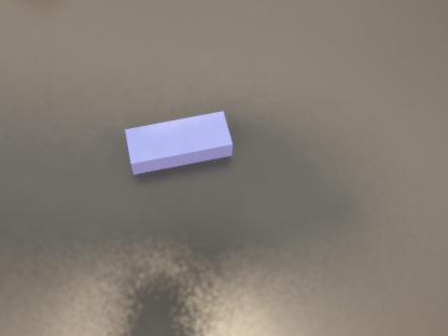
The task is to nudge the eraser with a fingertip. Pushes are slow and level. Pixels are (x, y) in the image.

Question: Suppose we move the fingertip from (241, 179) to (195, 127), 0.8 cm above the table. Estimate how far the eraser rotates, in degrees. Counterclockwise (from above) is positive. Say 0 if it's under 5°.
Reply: 44
